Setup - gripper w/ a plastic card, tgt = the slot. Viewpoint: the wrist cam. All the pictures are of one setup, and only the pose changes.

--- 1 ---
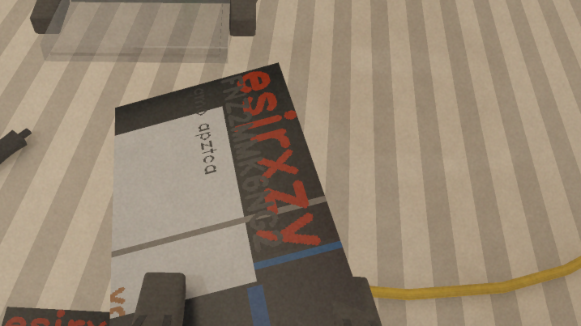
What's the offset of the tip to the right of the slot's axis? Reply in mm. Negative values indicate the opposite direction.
21.1
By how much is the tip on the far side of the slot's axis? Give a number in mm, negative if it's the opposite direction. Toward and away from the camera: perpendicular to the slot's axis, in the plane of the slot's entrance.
2.5
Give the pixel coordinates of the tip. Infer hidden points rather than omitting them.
(196, 85)
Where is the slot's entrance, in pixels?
(134, 54)
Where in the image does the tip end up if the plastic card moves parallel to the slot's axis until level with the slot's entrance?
(198, 72)
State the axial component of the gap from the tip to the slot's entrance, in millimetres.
6.7 mm

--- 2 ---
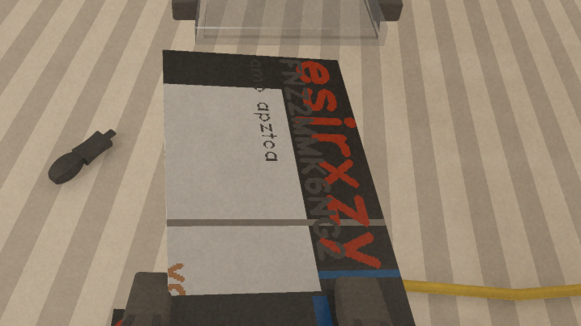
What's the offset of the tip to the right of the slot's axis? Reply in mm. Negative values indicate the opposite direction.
-12.0
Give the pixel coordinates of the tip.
(252, 55)
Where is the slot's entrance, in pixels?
(290, 37)
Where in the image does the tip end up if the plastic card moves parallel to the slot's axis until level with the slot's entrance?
(252, 38)
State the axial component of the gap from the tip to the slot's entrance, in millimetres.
9.4 mm
